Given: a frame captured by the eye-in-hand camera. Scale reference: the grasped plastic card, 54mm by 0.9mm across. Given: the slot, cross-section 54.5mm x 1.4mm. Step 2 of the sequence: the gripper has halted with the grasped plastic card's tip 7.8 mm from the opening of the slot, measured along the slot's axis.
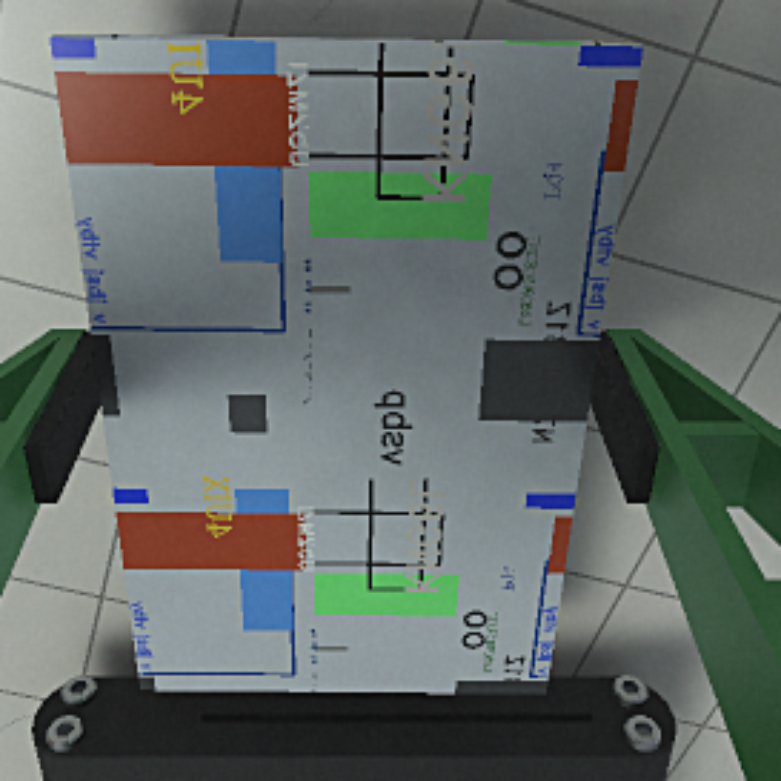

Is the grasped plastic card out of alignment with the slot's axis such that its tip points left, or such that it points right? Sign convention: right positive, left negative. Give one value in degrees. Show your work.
Tip at [343, 690]
50 mm back along its center line: [345, 373]
If it were straight, that would be at [338, 372]
The difference has a component of 6.9 px right
At about 9.16 px/mm, that's 6.9 / 9.16 = 0.8 mm
Its rear end leans asin(0.8 / 50) = 1° that way, so its tip points left
Answer: -1

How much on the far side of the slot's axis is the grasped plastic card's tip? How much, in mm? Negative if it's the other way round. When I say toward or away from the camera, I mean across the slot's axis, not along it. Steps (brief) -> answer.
Tip at [343, 690], slot at [397, 718]
Gap along the axis ≈ 7.8 mm
Pushed straight in, it lands at [344, 729]
Its miss has a component of 12.0 px towards the camera
Scale that way ≈ 6.35 px/mm
Offset = 12.0 / 6.35 = 1.9 mm
Answer: -1.9
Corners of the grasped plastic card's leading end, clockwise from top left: [152, 685], [534, 689], [535, 695], [151, 691]
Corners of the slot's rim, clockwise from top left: [209, 713], [584, 713], [586, 722], [208, 722]
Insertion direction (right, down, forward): [0.00, 0.89, 0.45]
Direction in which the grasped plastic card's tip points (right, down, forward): [-0.01, 0.89, 0.45]
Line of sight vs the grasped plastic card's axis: 39°
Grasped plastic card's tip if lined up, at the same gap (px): [398, 678]
